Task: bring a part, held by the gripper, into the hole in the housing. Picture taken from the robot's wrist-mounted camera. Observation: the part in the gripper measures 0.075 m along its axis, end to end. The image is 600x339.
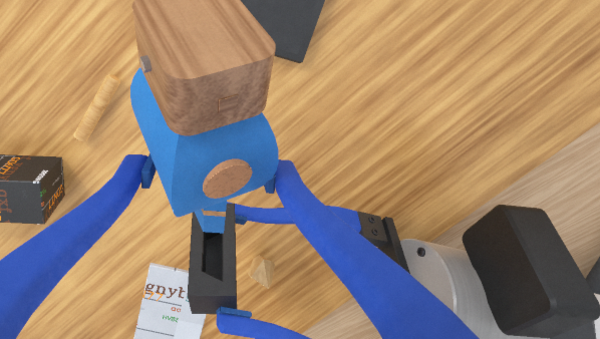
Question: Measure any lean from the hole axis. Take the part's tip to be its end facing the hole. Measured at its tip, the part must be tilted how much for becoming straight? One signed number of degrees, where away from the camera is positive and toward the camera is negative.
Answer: -3°
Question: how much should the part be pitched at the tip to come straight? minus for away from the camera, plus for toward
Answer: +3°
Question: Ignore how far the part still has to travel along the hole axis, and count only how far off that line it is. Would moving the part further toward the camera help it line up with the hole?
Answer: No
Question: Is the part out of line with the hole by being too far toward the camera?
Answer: Yes
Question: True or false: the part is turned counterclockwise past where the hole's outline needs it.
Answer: True
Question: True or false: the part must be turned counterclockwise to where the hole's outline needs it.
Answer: False
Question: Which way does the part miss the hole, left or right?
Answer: left
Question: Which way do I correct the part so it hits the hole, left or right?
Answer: right
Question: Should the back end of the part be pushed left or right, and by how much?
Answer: Left, 4°
